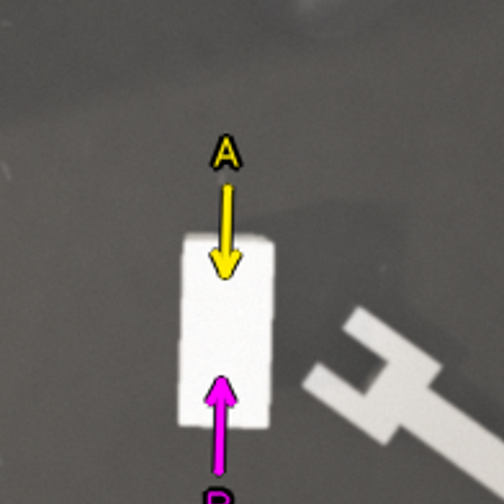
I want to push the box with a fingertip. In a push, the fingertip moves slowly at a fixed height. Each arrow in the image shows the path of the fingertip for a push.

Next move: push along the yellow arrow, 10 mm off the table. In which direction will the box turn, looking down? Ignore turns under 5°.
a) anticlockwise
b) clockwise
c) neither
c
